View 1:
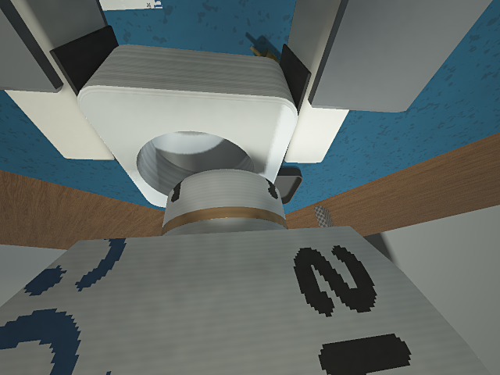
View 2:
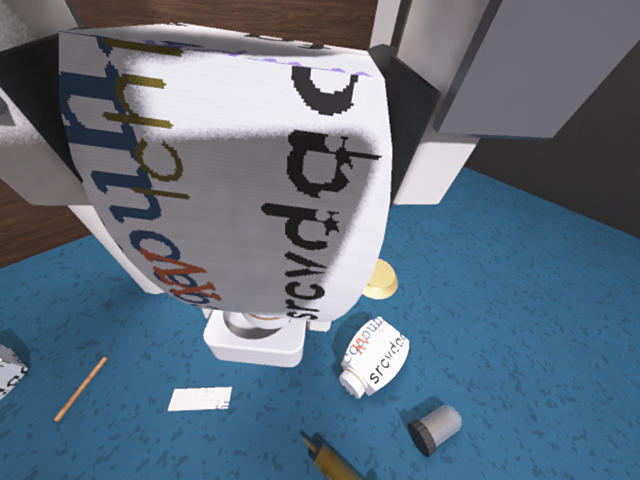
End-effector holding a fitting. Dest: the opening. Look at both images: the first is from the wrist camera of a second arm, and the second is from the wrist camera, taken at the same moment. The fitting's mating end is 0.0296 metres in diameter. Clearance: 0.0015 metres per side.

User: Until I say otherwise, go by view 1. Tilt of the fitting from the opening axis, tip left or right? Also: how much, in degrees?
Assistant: 1° left
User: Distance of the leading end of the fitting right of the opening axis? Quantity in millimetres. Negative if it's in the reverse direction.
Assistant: 7.6
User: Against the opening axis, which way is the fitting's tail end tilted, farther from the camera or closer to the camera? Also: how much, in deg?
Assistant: 1° farther
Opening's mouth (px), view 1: (200, 176)
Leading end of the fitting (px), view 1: (226, 201)
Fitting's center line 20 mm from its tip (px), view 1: (228, 281)
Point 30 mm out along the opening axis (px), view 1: (189, 293)
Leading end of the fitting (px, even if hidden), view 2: (273, 298)
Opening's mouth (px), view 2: (258, 305)
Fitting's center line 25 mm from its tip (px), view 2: (271, 263)
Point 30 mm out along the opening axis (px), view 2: (250, 266)
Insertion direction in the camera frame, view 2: [-0.09, 0.70, 0.71]
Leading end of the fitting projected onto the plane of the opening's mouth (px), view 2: (274, 307)
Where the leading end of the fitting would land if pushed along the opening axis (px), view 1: (226, 177)
